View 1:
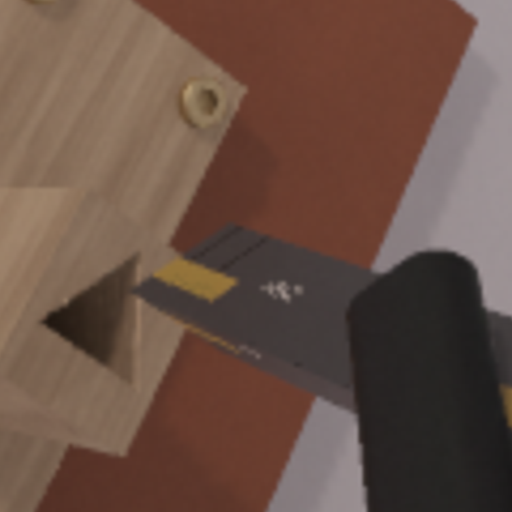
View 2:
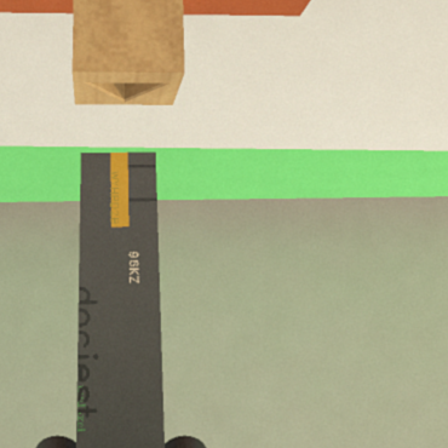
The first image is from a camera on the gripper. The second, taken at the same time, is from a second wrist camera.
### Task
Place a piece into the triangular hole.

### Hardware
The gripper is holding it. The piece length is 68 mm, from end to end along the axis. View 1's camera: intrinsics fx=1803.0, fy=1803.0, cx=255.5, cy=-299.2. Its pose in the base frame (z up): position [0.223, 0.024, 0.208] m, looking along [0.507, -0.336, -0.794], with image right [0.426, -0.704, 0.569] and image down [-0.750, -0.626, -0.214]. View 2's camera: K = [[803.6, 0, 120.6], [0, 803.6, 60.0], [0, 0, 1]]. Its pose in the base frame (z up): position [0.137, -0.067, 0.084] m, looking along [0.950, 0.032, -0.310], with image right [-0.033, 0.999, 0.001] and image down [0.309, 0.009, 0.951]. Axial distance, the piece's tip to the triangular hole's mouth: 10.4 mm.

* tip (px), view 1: x=193, y=288
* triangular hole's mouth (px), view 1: x=106, y=320
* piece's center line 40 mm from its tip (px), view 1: x=442, y=391
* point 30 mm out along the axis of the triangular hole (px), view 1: x=287, y=342
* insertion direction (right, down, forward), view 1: [-0.57, 0.21, 0.79]
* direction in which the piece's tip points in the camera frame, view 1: [-0.49, 0.09, 0.87]
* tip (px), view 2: x=118, y=159
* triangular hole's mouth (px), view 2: x=126, y=89
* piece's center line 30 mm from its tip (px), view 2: x=119, y=357
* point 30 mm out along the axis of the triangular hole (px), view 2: x=126, y=285
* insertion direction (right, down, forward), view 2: [0.00, -0.95, 0.31]
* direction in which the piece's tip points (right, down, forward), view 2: [-0.01, -0.89, 0.46]
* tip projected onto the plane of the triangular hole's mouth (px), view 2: x=118, y=97
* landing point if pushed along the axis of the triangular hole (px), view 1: x=136, y=283

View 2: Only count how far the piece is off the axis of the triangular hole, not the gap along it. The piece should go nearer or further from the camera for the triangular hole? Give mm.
Nearer, 4.5 mm.

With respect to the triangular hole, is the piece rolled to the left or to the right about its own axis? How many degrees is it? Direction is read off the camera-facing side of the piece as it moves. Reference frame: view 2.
left, 1.9°

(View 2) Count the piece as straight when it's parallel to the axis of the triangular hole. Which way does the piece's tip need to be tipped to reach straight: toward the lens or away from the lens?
Toward the lens, by 9.4°.

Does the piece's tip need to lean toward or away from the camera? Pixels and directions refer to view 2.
It needs to lean toward the camera.

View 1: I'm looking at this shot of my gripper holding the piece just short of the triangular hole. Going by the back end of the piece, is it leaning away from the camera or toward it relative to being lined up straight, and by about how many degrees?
Toward the camera, 4.1°

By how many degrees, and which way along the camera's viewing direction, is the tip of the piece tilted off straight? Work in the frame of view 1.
4.1° away from the camera
